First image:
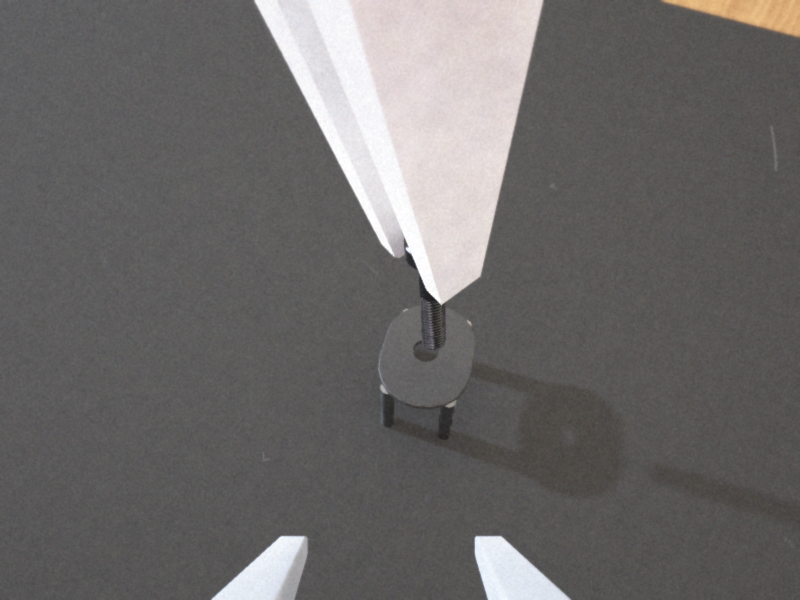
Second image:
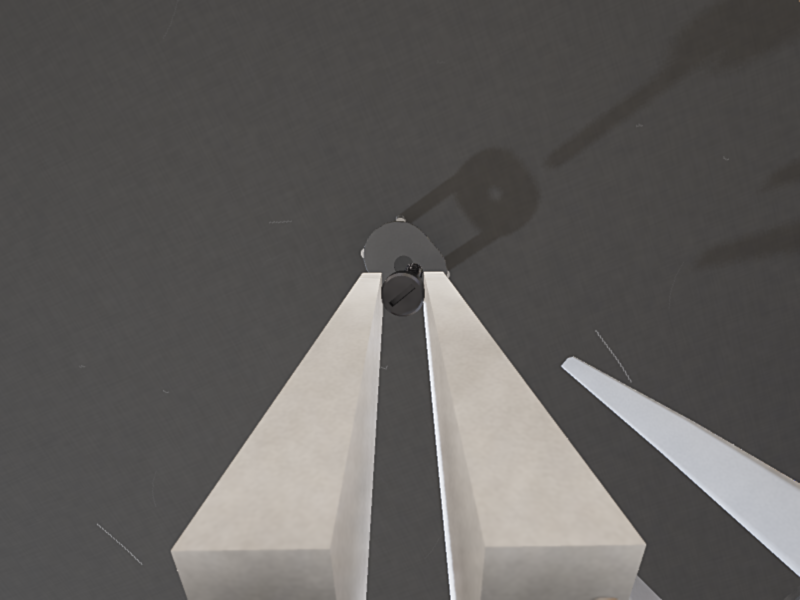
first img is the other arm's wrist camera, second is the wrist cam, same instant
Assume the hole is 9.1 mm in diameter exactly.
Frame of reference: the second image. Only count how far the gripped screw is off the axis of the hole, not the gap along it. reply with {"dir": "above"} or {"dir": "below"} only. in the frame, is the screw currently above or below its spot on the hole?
{"dir": "below"}
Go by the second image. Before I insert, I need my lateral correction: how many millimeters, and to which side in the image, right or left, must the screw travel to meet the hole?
4 mm, left
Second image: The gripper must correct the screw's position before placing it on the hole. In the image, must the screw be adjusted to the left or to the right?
To the left
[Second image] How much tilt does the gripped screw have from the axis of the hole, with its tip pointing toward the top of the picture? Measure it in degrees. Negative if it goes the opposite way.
0
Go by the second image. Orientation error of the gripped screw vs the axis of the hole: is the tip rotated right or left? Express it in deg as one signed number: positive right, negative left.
7
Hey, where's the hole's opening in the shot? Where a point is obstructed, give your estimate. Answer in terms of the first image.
[425, 350]
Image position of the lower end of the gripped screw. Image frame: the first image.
[433, 341]
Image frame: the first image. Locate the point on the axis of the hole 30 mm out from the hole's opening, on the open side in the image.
[430, 298]
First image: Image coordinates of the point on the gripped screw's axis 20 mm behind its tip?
[432, 300]
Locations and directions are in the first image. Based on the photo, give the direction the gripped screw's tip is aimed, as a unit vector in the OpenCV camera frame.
[0.07, 0.68, 0.73]
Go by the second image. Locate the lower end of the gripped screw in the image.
[414, 271]
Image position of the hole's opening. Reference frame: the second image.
[403, 265]
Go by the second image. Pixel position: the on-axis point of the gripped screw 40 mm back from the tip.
[403, 292]
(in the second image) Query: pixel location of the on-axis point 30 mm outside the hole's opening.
[404, 278]
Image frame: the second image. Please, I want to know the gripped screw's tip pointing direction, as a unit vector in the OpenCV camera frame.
[0.12, -0.24, 0.96]
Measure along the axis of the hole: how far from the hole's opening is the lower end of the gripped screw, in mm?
12 mm
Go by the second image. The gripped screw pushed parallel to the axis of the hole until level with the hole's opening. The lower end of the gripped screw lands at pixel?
[413, 266]
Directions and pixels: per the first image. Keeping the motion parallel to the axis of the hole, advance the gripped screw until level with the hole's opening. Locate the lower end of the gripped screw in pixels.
[431, 360]
